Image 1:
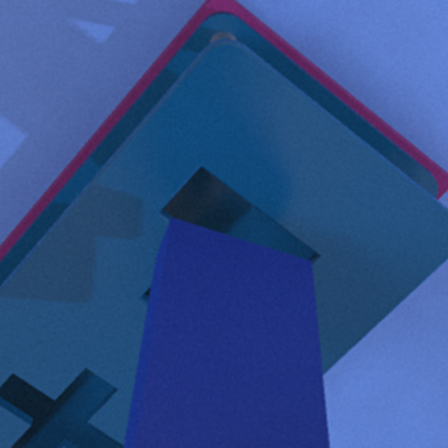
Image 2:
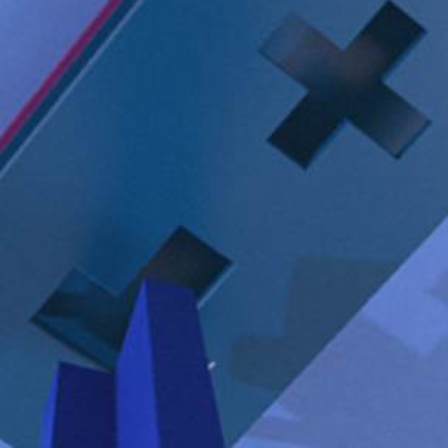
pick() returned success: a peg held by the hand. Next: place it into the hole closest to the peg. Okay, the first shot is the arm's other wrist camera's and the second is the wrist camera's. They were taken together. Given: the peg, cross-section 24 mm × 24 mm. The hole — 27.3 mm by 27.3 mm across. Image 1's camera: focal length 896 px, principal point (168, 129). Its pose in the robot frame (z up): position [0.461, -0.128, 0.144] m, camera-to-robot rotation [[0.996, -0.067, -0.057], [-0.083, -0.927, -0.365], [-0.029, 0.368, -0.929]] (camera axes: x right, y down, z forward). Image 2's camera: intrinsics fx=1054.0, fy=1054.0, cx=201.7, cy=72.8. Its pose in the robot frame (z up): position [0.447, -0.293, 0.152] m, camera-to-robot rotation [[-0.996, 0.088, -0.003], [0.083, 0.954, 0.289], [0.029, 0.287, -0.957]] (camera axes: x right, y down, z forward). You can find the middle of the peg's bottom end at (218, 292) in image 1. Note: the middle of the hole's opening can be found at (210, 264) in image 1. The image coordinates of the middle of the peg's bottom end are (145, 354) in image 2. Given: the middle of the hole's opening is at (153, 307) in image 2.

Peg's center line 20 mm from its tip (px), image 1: (213, 374)
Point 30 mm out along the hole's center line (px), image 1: (214, 366)
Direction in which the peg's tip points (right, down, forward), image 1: [0.09, -0.45, 0.89]
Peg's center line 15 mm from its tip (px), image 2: (149, 405)
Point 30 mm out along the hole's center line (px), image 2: (149, 422)
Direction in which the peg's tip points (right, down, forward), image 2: [-0.09, -0.20, 0.98]
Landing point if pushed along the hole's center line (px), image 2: (146, 315)
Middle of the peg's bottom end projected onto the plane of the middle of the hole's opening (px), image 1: (216, 258)
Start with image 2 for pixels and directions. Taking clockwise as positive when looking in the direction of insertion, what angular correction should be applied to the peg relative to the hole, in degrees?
21°
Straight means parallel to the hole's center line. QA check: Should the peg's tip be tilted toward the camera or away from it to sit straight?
The tip should be tilted 5° toward the camera.
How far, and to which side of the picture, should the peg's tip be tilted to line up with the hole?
3° to the right
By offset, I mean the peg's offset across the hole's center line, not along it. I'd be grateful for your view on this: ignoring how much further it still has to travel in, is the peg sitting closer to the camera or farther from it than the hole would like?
farther
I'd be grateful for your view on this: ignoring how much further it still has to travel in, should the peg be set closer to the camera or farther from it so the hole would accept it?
closer
